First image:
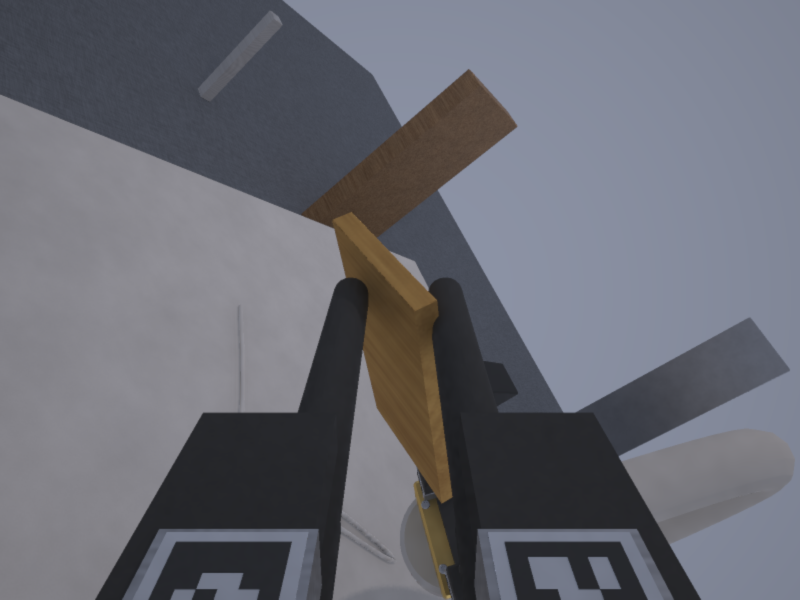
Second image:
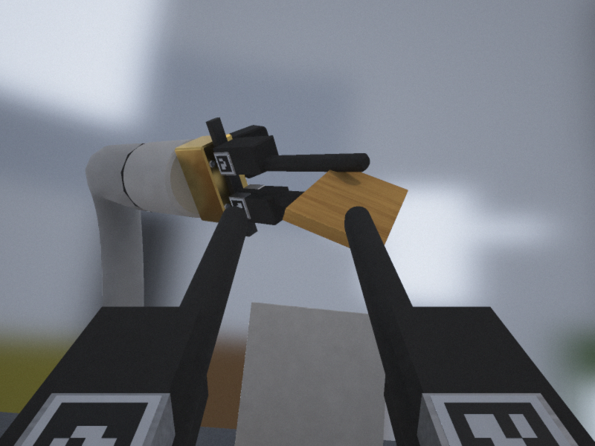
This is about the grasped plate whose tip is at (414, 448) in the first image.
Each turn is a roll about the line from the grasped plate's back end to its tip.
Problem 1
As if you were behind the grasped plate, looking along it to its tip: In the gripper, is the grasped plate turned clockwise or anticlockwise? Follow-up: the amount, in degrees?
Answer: 29° anticlockwise
